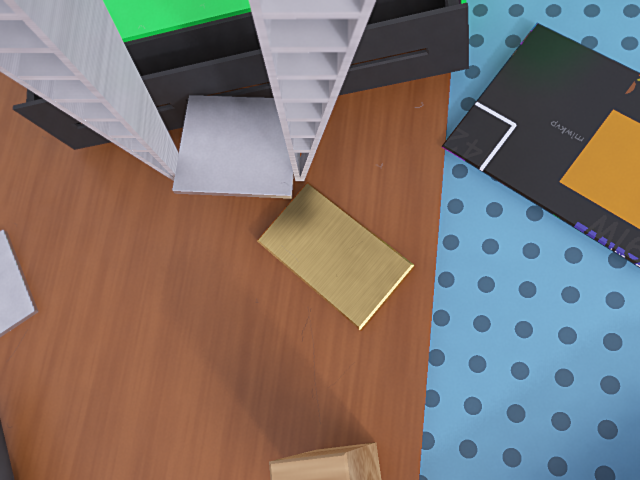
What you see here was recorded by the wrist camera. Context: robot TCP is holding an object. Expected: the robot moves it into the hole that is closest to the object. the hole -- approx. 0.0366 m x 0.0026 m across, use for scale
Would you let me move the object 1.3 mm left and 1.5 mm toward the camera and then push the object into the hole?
No. That move goes the wrong way. Tilt the object's tail end 9.1° right and 4.5° away from the camera, pivoting on its leading end. Turn it 12.1° counterclockwise, as seen from its tail end. Shift the object 1.3 mm left and 1.5 mm away from the camera. Then push it straight in.
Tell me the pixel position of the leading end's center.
(244, 98)
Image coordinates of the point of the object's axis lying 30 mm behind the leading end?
(234, 179)
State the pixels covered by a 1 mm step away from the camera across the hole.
1.6
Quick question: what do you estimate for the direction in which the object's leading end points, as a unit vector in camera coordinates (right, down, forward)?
[0.06, -0.92, 0.39]
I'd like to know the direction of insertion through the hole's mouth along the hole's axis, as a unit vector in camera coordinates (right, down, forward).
[-0.09, -0.95, 0.30]
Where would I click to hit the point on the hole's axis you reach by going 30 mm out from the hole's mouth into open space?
(244, 174)
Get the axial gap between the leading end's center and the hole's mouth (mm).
3.8 mm
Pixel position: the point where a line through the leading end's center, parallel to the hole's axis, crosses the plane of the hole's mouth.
(244, 88)
